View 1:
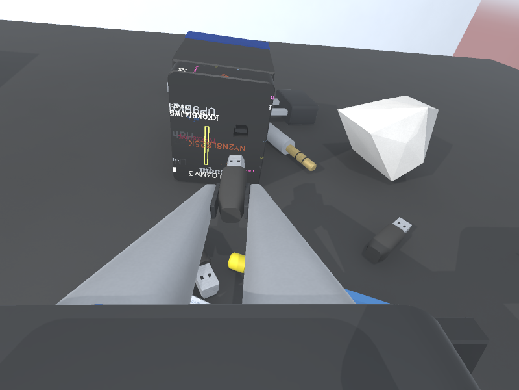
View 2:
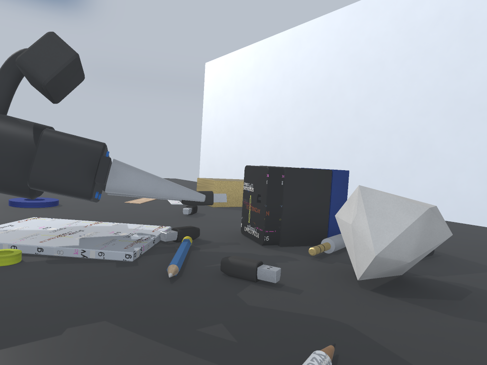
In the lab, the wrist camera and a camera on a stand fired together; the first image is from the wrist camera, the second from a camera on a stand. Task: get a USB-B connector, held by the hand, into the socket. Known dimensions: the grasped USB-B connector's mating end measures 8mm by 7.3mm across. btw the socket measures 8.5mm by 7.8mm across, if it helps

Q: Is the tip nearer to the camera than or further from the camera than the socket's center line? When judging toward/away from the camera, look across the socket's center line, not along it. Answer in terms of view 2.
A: further
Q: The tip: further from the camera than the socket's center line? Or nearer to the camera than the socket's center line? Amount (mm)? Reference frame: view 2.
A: 2.2 mm further
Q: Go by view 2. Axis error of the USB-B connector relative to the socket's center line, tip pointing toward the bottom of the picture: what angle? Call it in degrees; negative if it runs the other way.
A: -2.1
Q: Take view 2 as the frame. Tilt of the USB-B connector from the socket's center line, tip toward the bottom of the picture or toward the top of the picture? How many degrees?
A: 2.1° up
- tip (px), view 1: [236, 160]
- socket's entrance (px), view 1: [241, 131]
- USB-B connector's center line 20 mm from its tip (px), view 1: [233, 187]
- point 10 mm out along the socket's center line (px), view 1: [240, 140]
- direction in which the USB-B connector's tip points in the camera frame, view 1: [0.00, -0.66, 0.75]
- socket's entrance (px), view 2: [258, 198]
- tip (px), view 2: [225, 197]
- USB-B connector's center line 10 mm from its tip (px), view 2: [214, 198]
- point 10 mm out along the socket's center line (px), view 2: [248, 198]
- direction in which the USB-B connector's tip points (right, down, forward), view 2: [0.94, 0.00, 0.34]
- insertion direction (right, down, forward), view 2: [0.93, 0.04, 0.37]
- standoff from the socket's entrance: 30.5 mm
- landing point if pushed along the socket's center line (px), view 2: [257, 198]
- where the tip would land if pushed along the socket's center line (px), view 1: [237, 131]
